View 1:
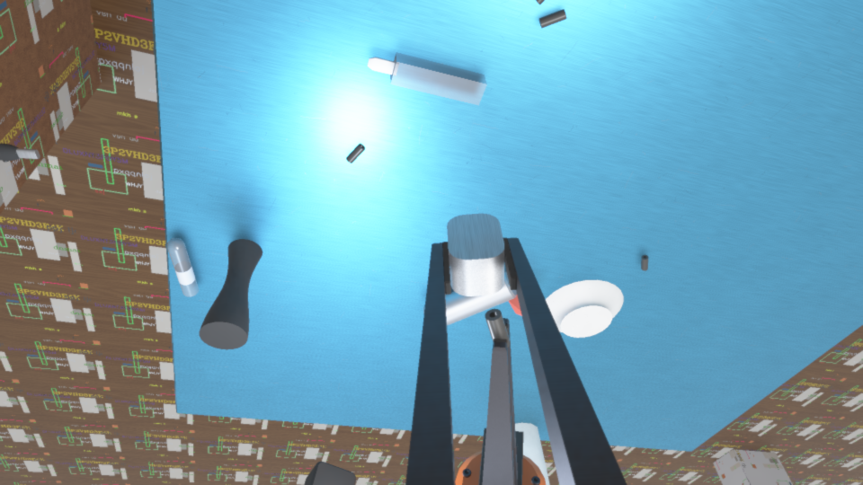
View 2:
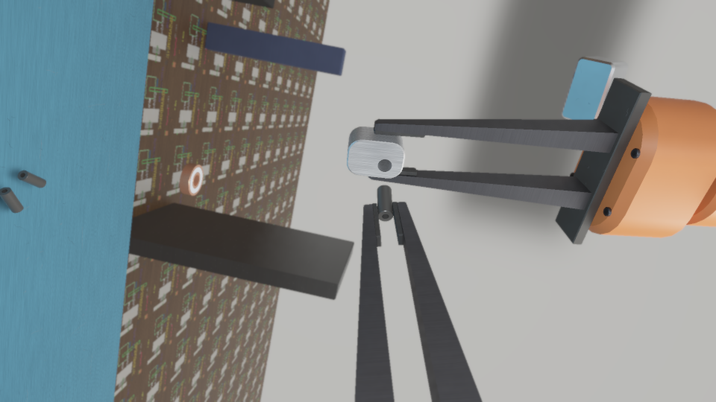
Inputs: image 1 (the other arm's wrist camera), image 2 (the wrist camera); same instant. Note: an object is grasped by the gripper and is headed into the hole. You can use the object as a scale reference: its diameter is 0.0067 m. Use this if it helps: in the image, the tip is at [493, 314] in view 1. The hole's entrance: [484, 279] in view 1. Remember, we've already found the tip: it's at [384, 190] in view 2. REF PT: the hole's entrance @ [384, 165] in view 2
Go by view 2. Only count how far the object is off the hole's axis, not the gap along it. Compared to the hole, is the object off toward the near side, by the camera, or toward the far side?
Toward the far side, 3 mm.
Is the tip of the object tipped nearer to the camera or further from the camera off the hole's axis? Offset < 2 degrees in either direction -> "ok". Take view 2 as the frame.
nearer
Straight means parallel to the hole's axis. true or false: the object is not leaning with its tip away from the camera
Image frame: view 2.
true
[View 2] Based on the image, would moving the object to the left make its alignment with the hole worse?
Yes
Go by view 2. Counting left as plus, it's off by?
1 mm
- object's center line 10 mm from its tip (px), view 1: [498, 332]
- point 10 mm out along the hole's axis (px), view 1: [484, 299]
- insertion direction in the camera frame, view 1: [-0.08, -0.80, -0.59]
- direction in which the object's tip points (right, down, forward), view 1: [-0.29, -0.79, -0.55]
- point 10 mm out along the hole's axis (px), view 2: [385, 175]
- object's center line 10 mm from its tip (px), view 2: [384, 205]
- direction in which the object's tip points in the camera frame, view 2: [0.01, -0.70, 0.72]
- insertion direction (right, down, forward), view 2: [0.02, -0.52, 0.85]
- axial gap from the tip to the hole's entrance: 1.9 cm
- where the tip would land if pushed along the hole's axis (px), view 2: [382, 171]
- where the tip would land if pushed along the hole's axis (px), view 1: [492, 278]
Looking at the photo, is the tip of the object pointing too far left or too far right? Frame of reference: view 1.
It's pointing too far left.
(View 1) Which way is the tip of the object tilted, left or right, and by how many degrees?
Left, 12.5 degrees
